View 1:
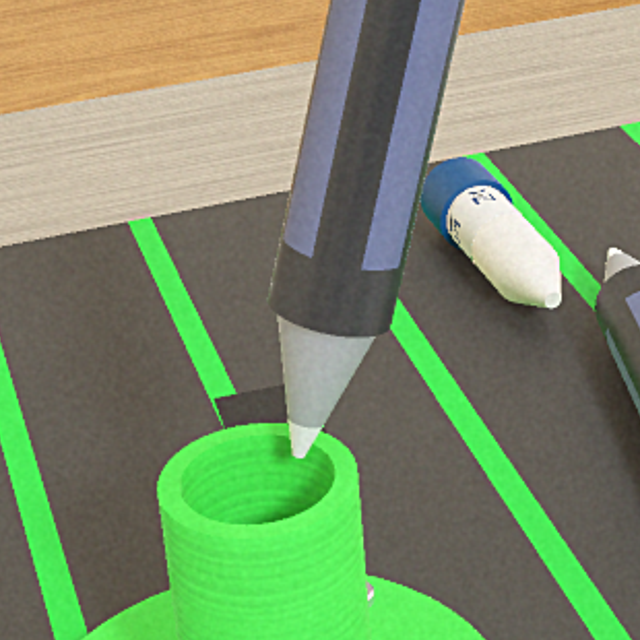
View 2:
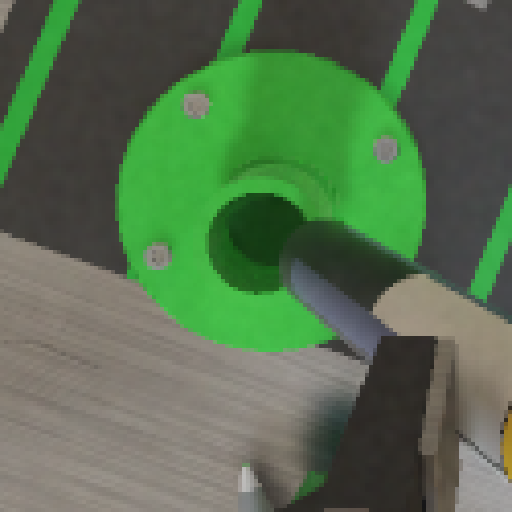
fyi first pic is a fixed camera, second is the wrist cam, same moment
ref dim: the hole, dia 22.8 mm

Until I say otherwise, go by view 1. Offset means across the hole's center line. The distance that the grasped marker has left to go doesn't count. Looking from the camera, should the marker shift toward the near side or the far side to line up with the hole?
Near side

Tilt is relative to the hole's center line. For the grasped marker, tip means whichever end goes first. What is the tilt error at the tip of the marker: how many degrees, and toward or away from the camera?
7.7° toward the camera

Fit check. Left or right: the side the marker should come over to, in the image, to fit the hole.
Left

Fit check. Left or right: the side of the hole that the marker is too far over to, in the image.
Right

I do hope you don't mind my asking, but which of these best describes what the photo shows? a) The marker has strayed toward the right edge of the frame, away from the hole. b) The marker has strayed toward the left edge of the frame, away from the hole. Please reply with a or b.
a

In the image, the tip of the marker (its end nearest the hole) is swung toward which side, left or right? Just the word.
left

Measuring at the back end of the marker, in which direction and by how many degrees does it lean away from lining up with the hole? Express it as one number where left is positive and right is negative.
-16.3°

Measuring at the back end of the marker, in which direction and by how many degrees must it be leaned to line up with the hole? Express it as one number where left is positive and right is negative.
+16.3°
